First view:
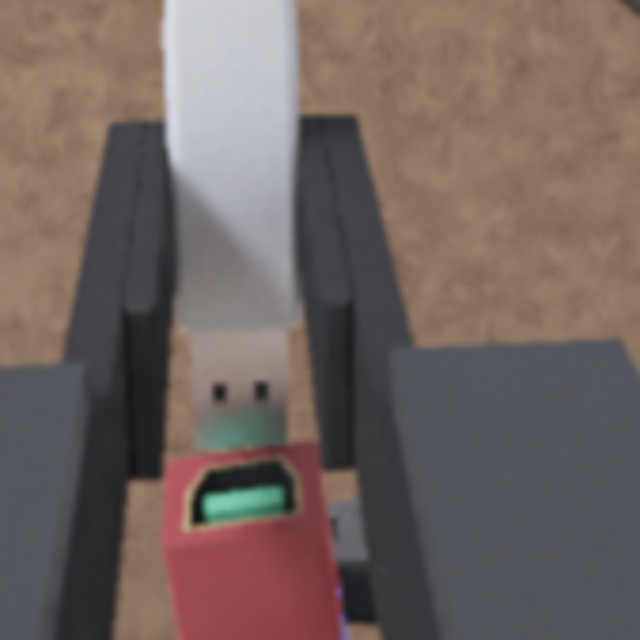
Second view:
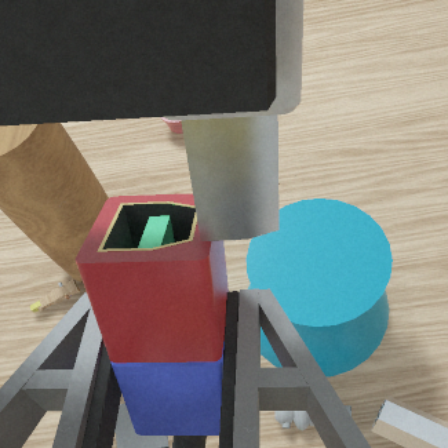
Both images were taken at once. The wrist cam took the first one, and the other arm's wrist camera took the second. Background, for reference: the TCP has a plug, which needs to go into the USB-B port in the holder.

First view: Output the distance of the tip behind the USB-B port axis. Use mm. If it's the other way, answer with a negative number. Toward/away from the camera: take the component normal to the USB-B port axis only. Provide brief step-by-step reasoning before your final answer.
The first view: tip at (241,427), USB-B port at (243,491)
The second view: tip at (240,215), USB-B port at (152,224)
Let g be the gap along the axis, d the offset away from the first view's camera, and s the offset to the right in the first view
s ≈ 0.8 mm
In the first view it looks 5.3 mm out along the axis: 0.84 g + 0.55 d = 5.3
In the second view it looks 8.5 mm across the axis (right is positive): 0.98 d - 0.19 s = 8.5
Solving: g = 0.5 mm, d = 8.8 mm
Final answer: 8.8
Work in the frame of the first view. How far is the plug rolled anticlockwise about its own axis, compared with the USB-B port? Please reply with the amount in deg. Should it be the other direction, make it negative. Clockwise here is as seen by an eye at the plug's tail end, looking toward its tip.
1
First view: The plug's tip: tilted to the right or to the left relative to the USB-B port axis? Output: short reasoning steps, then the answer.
Tip at (241,427)
30 mm back along its center line: (233,106)
If it were straight, that would be at (189,109)
The difference has a component of 43.3 px to the right
At about 12.13 px/mm, that's 43.3 / 12.13 = 3.6 mm
Its tail end leans asin(3.6 / 30) = 7° that way, so its tip points to the left
Final answer: left
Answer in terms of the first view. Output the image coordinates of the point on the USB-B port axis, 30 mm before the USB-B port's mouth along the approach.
(187,155)
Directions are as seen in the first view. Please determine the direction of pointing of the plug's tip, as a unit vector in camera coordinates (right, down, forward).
[0.00, 0.96, 0.28]
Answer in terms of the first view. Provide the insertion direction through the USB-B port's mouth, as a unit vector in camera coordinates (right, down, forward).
[0.12, 0.95, 0.29]
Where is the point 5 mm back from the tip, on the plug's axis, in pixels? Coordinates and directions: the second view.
(237,169)
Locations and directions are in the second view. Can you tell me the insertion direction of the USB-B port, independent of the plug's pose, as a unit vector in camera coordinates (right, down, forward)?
[0.06, 0.74, 0.67]
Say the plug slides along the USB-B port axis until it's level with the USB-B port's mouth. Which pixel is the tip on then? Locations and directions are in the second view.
(241,221)
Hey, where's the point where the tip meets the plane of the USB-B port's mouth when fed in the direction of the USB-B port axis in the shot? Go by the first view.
(242,433)
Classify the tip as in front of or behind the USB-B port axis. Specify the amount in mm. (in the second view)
in front, 1.5 mm
